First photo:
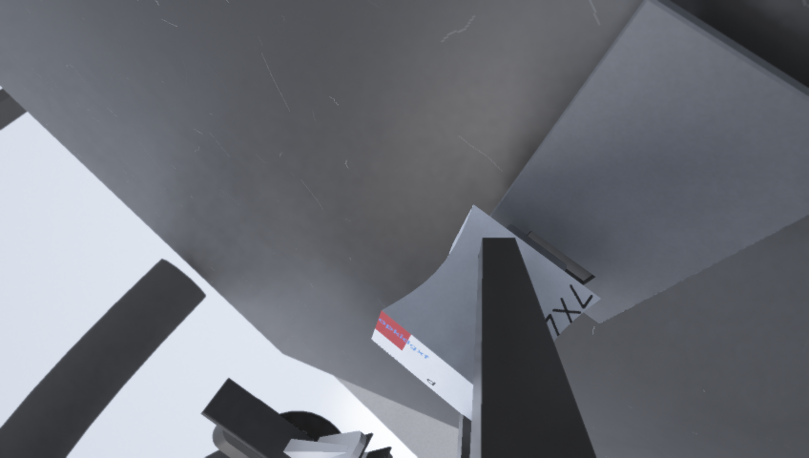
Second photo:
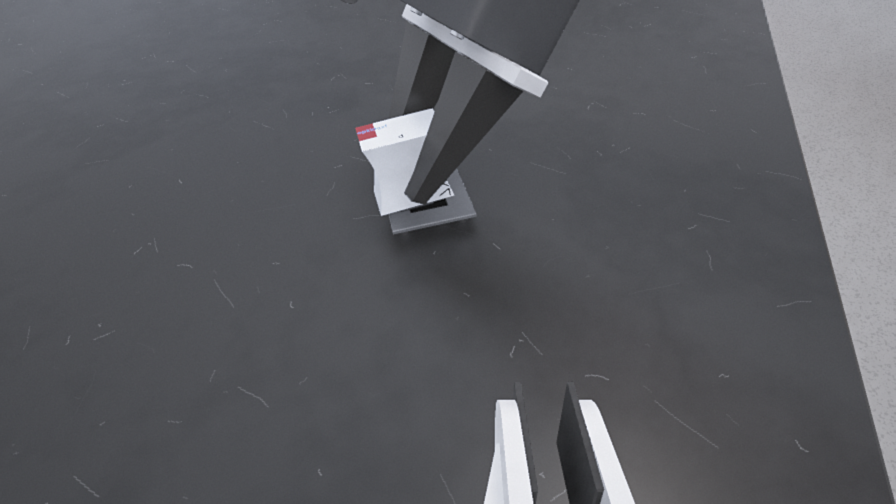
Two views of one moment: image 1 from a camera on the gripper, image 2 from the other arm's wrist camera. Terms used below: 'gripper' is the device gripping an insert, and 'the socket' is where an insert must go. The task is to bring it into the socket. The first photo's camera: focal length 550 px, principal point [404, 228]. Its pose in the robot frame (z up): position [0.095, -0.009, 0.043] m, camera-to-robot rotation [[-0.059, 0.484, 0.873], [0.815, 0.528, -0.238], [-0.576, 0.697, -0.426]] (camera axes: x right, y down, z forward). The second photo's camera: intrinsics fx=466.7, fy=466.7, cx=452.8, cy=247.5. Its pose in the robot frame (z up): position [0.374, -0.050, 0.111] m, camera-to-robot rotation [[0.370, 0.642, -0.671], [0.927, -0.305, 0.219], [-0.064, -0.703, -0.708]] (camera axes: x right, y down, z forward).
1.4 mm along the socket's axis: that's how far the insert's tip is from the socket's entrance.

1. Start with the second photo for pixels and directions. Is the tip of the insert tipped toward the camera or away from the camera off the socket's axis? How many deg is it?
toward, 1 deg
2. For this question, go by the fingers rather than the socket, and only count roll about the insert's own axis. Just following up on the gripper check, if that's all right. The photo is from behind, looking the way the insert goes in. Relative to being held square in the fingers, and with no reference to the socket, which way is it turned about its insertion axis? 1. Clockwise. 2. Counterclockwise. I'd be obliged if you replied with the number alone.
1
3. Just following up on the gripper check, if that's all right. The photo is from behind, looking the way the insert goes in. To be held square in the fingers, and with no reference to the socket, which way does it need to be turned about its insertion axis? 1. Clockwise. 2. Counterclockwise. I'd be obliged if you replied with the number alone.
2
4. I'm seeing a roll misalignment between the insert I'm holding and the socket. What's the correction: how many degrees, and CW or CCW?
3° CW
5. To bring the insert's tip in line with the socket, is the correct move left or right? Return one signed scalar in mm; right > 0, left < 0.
5.6
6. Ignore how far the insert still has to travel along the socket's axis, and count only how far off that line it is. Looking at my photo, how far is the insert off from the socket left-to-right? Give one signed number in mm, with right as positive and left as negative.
-5.6 mm
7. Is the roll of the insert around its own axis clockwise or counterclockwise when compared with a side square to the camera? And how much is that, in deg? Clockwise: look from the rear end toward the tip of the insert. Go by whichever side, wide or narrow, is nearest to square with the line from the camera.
counterclockwise, 5 deg
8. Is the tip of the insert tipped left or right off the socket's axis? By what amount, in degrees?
right, 3 deg
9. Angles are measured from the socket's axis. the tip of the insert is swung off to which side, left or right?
right
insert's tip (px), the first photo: [534, 249]
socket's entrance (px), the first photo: [556, 259]
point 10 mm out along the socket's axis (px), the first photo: [536, 290]
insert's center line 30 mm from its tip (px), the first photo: [463, 344]
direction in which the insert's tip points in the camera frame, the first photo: [0.61, -0.66, 0.45]
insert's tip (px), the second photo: [415, 203]
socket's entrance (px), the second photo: [427, 204]
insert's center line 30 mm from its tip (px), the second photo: [403, 148]
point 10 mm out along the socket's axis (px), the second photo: [425, 187]
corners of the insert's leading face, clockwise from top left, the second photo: [398, 204], [430, 196], [433, 203], [400, 212]
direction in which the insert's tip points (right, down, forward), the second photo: [0.12, 0.71, 0.69]
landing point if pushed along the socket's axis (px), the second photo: [416, 206]
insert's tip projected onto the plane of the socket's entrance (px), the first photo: [537, 245]
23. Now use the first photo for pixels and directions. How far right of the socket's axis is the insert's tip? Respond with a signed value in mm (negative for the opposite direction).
-5.5
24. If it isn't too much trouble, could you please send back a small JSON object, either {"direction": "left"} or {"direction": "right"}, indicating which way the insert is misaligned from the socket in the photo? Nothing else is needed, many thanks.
{"direction": "left"}
